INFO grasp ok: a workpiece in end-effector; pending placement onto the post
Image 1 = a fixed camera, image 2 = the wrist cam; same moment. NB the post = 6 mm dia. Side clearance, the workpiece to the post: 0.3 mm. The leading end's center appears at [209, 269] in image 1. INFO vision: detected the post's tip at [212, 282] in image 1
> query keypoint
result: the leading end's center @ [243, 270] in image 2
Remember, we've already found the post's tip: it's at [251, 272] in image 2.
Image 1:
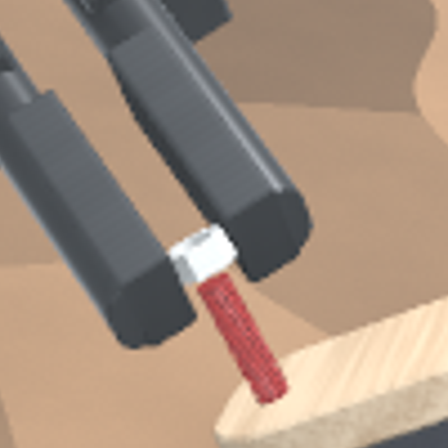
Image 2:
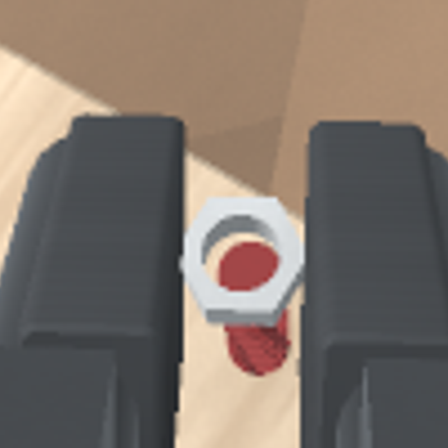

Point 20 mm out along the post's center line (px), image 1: [154, 175]
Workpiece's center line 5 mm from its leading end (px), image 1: [194, 242]
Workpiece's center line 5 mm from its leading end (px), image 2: [241, 253]
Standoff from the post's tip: 2.0 mm
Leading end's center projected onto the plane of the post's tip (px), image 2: [244, 278]
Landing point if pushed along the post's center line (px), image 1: [215, 280]
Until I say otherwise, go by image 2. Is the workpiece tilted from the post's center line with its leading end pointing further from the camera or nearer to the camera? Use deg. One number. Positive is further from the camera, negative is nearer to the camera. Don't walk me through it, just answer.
3
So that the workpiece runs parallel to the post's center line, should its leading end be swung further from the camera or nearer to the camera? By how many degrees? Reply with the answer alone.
Nearer, 3°
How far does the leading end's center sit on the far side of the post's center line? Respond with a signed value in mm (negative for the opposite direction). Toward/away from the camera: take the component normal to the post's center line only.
-0.4
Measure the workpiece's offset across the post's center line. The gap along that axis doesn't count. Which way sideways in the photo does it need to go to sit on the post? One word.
right
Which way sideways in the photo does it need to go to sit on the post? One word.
right
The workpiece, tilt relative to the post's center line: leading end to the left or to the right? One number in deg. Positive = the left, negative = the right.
0
